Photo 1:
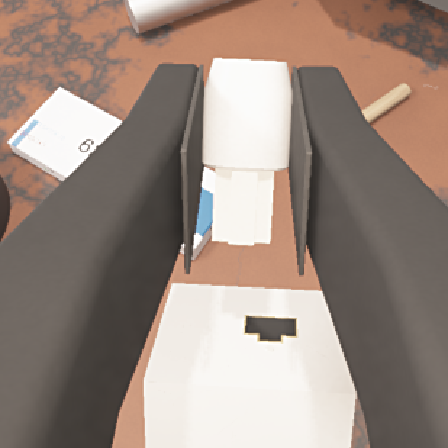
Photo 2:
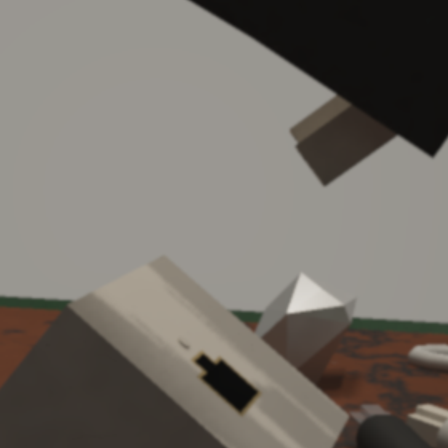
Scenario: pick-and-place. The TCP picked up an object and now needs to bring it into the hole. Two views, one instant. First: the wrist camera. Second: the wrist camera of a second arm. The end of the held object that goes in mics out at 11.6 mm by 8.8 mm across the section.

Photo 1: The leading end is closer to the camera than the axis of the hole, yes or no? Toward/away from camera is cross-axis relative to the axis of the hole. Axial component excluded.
yes

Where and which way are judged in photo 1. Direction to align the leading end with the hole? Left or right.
right

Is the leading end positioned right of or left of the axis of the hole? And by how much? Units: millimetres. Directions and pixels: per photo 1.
7.2 mm left

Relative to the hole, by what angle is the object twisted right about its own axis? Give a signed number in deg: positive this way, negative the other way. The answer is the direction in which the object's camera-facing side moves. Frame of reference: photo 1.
3

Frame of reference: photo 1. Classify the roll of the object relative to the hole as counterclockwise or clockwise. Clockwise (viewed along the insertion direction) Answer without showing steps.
counterclockwise

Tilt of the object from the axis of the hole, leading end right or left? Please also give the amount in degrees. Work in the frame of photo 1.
1° left

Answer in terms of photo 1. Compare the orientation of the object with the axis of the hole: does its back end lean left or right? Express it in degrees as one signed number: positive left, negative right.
-1

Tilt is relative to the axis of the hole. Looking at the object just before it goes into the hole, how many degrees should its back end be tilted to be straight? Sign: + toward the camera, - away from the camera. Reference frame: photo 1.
+15°

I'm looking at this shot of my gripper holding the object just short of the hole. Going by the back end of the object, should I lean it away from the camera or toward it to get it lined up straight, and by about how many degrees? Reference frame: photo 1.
Toward the camera, 15°
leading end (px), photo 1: [240, 238]
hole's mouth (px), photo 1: [270, 326]
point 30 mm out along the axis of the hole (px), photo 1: [275, 212]
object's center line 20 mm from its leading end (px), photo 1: [246, 141]
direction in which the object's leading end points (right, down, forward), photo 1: [-0.05, 0.99, 0.11]
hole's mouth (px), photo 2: [230, 385]
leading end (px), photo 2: [315, 161]
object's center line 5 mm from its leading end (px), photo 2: [345, 140]
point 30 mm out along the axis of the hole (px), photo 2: [376, 215]
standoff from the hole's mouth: 29.2 mm
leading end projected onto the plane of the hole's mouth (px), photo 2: [181, 321]
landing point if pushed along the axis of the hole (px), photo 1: [237, 354]

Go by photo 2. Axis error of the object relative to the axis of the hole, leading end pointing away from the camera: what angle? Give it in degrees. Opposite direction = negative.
2
